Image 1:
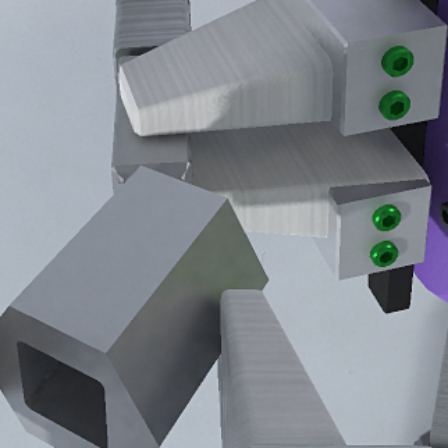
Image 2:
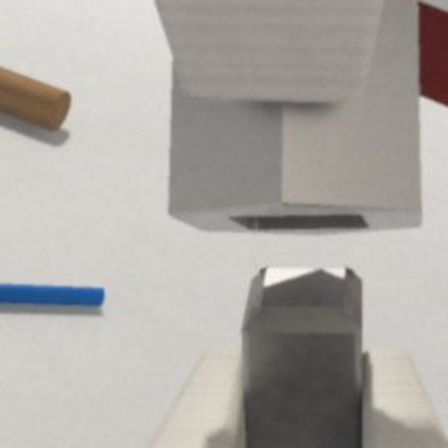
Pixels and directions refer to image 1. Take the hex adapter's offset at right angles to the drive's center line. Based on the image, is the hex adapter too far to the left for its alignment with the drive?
No

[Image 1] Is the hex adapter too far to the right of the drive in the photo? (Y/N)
Y

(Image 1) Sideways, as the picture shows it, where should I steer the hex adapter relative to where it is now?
Further left

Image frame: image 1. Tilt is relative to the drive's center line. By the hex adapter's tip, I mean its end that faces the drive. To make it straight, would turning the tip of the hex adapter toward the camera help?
No

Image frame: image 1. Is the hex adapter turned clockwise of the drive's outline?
Yes.

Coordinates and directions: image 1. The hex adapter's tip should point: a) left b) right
a
